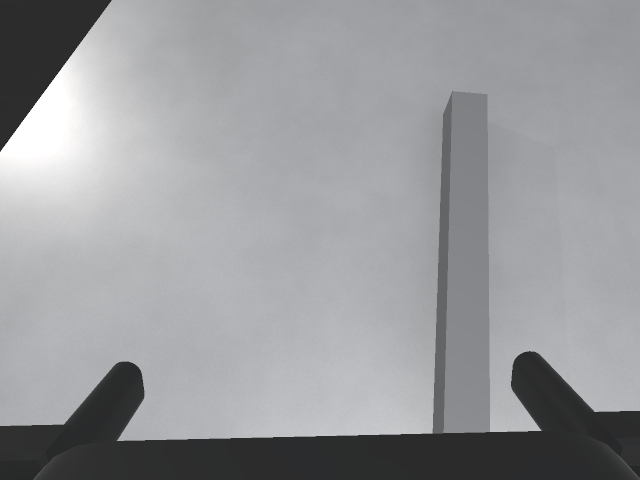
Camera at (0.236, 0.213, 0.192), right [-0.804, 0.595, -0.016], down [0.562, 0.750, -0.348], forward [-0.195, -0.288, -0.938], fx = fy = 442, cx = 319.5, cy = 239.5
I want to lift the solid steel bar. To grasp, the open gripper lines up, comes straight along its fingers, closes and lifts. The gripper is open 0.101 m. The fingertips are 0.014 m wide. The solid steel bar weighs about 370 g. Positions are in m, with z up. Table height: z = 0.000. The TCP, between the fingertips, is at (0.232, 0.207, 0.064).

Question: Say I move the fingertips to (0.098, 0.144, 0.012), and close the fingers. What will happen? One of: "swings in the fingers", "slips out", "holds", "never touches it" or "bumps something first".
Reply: swings in the fingers
